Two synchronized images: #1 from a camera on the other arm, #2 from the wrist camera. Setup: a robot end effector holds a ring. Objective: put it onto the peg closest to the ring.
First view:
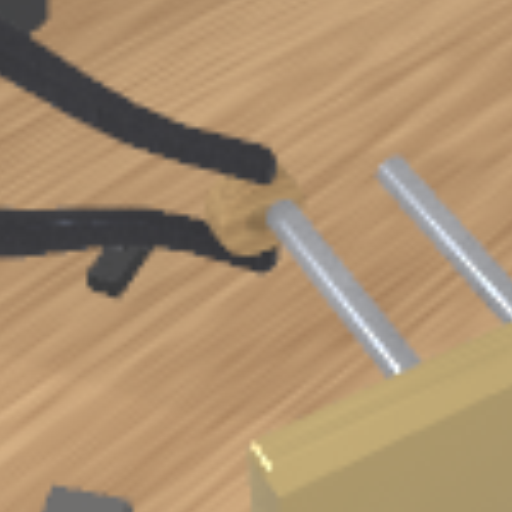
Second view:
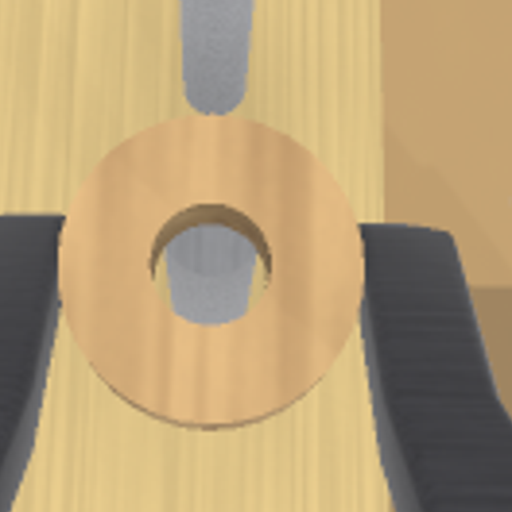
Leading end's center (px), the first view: (263, 219)
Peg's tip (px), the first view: (280, 212)
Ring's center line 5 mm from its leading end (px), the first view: (250, 202)
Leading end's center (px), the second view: (210, 281)
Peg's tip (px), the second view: (211, 225)
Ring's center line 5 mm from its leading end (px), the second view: (210, 268)
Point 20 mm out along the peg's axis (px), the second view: (213, 150)
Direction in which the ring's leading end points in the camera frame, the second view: [0.02, 0.37, 0.93]
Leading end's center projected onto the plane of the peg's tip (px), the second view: (210, 281)
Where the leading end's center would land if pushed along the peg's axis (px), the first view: (263, 219)

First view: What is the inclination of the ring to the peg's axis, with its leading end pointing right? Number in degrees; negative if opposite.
0.0

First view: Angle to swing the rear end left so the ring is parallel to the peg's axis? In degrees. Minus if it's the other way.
0.0

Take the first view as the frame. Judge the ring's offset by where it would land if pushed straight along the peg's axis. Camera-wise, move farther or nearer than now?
Farther

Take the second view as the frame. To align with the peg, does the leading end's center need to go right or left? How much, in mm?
0 mm

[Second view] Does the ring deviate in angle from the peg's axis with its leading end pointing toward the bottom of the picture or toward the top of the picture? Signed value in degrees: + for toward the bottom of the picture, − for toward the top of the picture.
0.0
